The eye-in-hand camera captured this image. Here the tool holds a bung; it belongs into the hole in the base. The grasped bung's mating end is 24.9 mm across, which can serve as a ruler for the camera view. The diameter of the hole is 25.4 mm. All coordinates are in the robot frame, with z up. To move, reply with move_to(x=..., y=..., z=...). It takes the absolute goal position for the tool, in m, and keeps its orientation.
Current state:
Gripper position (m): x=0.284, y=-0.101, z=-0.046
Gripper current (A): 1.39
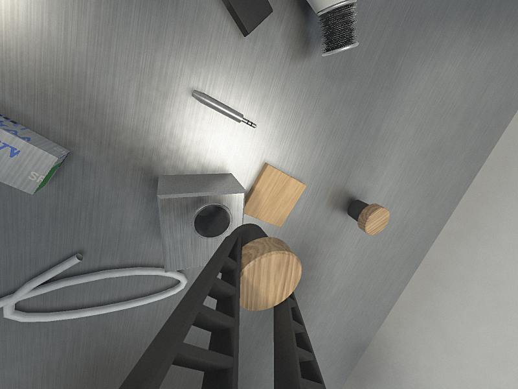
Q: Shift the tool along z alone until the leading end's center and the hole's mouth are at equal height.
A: move_to(x=0.284, y=-0.101, z=-0.078)
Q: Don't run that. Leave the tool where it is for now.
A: move_to(x=0.284, y=-0.101, z=-0.046)
